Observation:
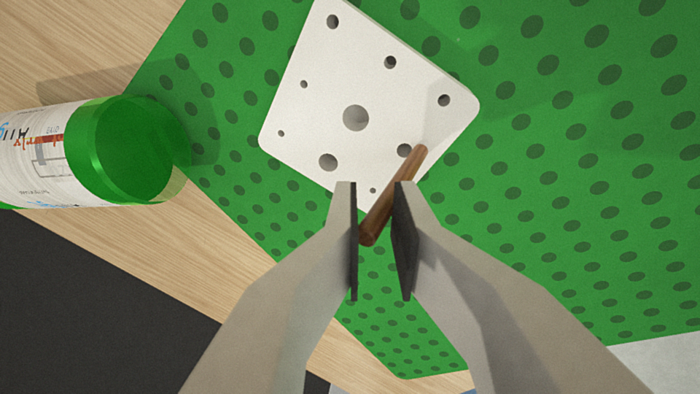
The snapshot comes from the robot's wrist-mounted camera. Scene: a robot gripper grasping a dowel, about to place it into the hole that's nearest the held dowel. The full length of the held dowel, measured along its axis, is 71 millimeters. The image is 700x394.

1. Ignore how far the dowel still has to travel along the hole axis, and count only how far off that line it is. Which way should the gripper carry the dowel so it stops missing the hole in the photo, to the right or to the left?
It should carry it to the left.

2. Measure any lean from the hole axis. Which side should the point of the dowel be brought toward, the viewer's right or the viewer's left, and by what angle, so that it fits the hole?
The viewer's left, 16°

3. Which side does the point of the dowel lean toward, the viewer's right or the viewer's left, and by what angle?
The viewer's right, 16°
